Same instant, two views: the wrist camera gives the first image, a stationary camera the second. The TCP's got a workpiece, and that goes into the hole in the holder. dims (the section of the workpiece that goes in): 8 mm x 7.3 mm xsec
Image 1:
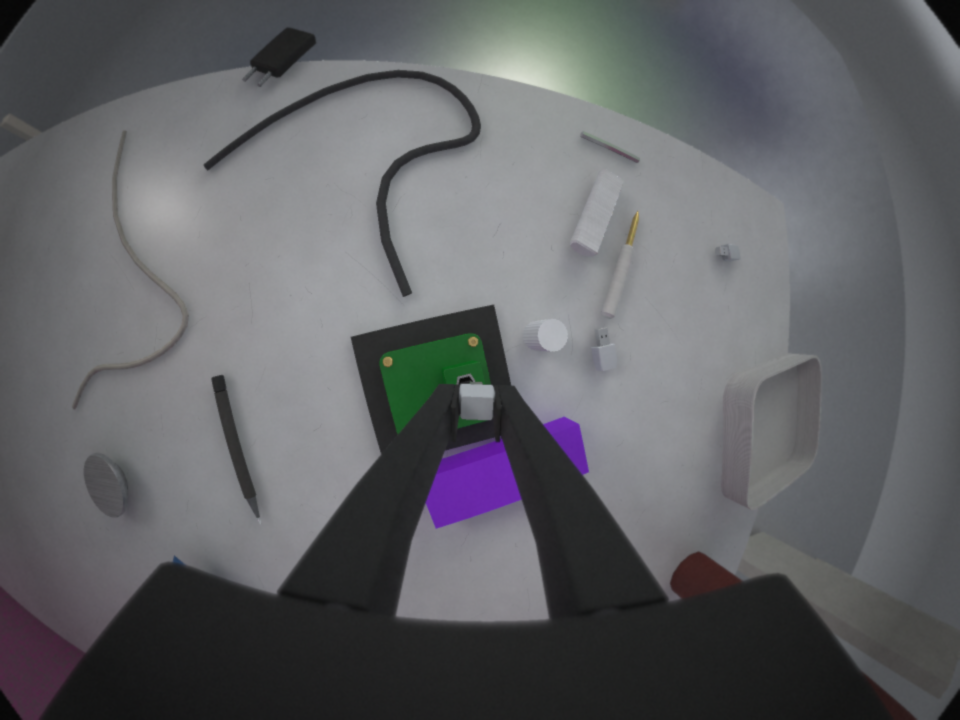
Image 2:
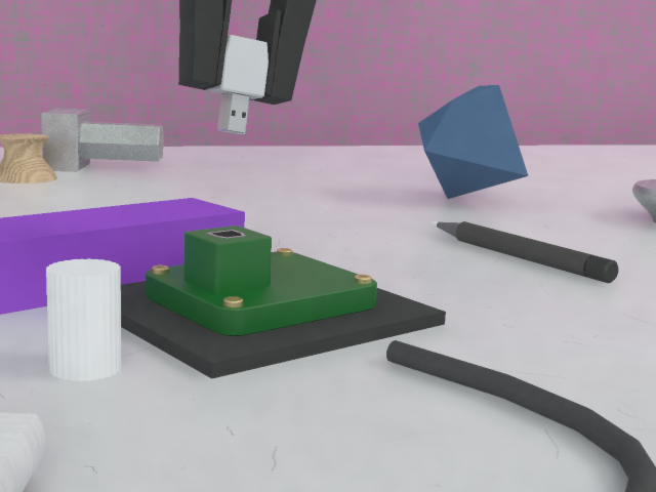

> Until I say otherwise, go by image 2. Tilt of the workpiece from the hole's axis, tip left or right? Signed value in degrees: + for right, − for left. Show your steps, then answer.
Tip at (232, 132)
20 mm back along its center line: (240, 69)
If it were straight, that would be at (233, 68)
The difference has a component of 6.8 px right
At about 3.18 px/mm, that's 6.8 / 3.18 = 2.1 mm
Its tail end leans asin(2.1 / 20) = 6° that way, so its tip points left
=> -6

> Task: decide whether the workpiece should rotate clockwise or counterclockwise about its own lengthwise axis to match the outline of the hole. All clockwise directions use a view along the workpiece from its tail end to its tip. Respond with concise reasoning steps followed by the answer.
Across its tip, its midline runs from (220, 130) to (244, 134)
Matched to the hole, that would run from (222, 130) to (242, 134)
So it's rolled about 15° clockwise
=> Counterclockwise

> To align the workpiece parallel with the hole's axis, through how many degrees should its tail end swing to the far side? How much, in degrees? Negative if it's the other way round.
-10

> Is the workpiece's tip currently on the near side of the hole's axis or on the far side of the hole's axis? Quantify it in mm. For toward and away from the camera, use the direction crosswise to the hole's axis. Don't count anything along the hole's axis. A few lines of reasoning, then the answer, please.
Tip at (232, 132), hole at (227, 234)
Gap along the axis ≈ 33.5 mm
Pushed straight in, it lands at (230, 234)
Its miss has a component of 0.7 px to the near side
Scale that way ≈ 0.66 px/mm
Offset = 0.7 / 0.66 = 1.1 mm
=> 1.1 mm to the near side
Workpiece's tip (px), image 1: (475, 389)
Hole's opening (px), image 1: (465, 383)
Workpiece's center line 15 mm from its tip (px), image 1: (476, 398)
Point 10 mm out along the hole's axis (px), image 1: (468, 385)
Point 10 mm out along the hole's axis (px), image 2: (228, 204)
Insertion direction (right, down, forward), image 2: [-0.04, 0.97, 0.23]
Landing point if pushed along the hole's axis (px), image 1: (465, 381)
